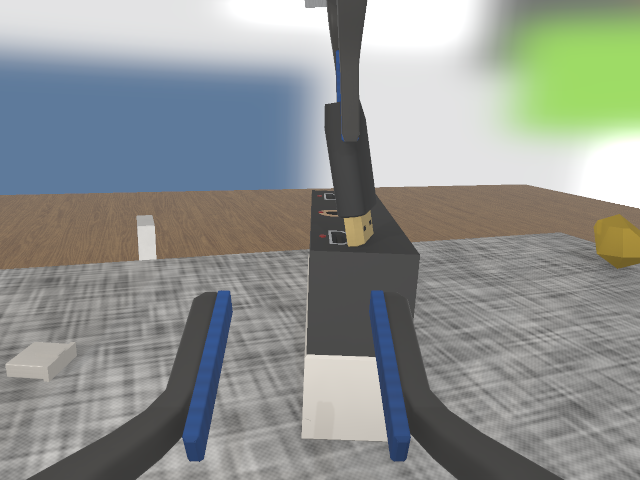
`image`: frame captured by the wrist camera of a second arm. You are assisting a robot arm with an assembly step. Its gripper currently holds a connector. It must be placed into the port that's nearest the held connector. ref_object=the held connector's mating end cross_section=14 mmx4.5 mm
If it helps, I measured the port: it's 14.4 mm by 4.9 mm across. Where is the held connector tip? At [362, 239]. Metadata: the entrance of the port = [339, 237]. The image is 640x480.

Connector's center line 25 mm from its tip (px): [350, 156]
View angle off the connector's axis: 74 degrees
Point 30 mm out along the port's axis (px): [345, 139]
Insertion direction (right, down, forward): [-0.04, 0.96, 0.26]
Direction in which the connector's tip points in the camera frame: [0.16, 0.95, 0.26]
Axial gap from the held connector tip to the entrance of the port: 1.0 mm
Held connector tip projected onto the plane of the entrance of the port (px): [361, 242]
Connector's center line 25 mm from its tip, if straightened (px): [368, 155]
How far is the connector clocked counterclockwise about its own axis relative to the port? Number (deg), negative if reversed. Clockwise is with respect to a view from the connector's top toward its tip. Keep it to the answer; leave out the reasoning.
-22
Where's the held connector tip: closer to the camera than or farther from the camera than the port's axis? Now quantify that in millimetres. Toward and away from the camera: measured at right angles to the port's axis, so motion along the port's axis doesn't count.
Closer, 4.7 mm
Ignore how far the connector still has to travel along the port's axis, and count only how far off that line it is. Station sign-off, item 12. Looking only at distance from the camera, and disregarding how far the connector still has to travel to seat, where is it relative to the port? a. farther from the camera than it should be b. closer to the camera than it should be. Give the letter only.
b
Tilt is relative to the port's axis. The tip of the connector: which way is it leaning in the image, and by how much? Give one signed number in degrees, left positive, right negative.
-12°
